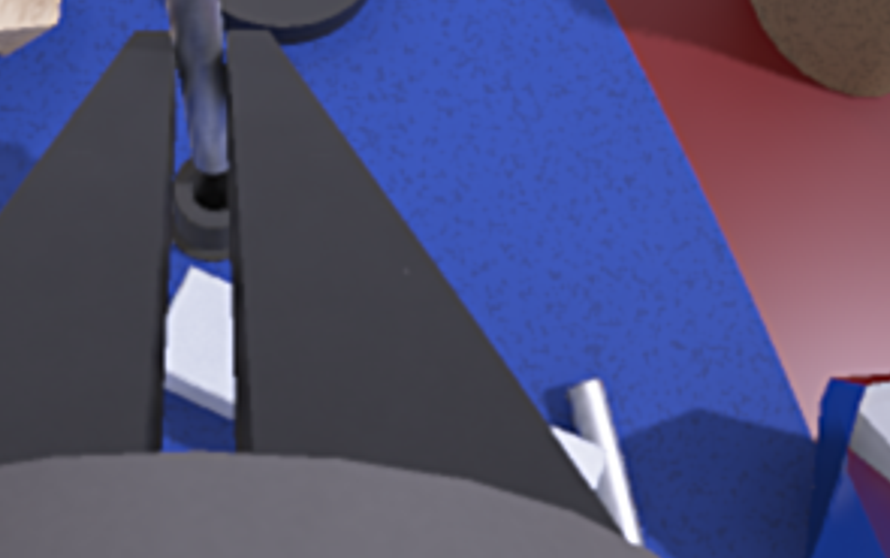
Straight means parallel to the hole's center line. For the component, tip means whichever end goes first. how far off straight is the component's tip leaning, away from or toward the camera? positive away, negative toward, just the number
-5.9°

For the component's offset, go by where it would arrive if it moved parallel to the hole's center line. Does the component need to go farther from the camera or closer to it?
Closer to the camera, by 4.6 mm.

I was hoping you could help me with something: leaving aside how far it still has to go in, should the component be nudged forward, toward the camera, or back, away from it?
forward

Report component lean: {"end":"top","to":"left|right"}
{"end":"top","to":"left"}

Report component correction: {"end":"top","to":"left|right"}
{"end":"top","to":"right"}

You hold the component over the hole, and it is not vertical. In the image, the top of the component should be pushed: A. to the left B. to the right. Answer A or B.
B
